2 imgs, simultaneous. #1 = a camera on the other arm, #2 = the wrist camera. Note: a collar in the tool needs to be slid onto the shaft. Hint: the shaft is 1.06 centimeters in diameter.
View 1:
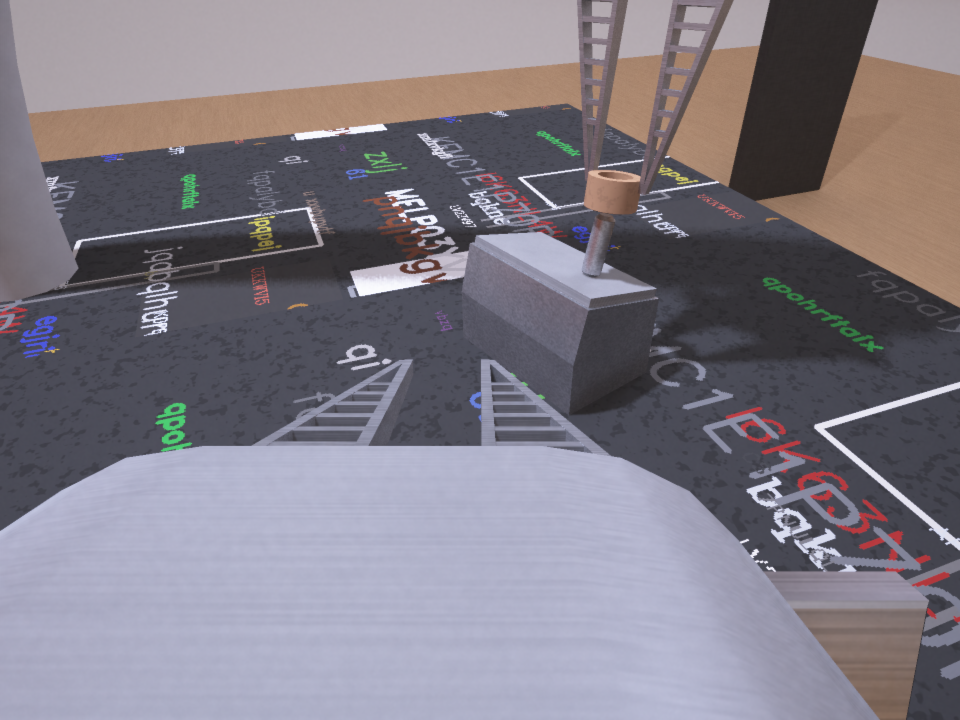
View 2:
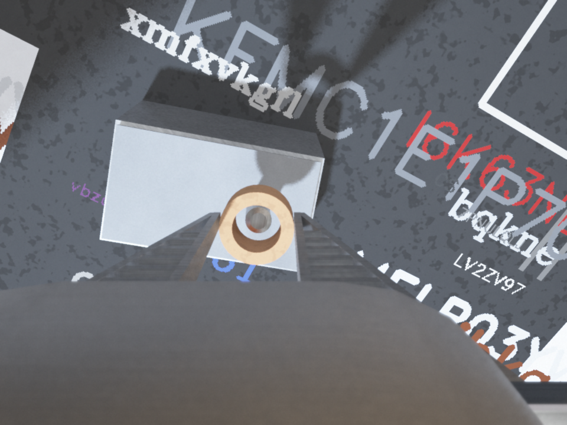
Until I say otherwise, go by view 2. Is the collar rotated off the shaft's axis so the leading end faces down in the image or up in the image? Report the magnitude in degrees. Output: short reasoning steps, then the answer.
Leading end at [258, 218]
10 mm back along its center line: [257, 225]
If it were straight, that would be at [259, 223]
The difference has a component of 1.9 px down in the image
At about 2.68 px/mm, that's 1.9 / 2.68 = 0.7 mm
Its tail end leans asin(0.7 / 10) = 4° that way, so its leading end points up in the image
Final answer: 4° up

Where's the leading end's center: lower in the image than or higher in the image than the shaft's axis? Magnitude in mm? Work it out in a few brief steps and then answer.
Leading end at [258, 218], shaft at [258, 221]
Gap along the axis ≈ 3.7 mm
Pushed straight on, it lands at [258, 216]
Its miss has a component of 4.3 px up in the image
Scale that way ≈ 2.5 px/mm
Offset = 4.3 / 2.5 = 1.7 mm
Final answer: 1.7 mm higher
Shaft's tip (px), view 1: [606, 214]
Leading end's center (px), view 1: [610, 207]
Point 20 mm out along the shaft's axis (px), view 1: [617, 175]
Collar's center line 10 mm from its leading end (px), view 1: [613, 187]
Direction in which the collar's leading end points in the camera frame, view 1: [-0.08, 0.88, 0.47]
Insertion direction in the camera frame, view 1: [-0.17, 0.87, 0.46]
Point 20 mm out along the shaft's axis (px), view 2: [259, 231]
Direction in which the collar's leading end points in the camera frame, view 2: [0.00, -0.23, 0.97]
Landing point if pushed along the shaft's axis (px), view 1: [608, 214]

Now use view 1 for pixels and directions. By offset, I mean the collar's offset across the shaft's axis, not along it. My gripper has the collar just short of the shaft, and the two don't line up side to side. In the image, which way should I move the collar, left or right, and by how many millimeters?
Left, 0.8 mm

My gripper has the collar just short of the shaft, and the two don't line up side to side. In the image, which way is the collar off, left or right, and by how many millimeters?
Right, 0.8 mm
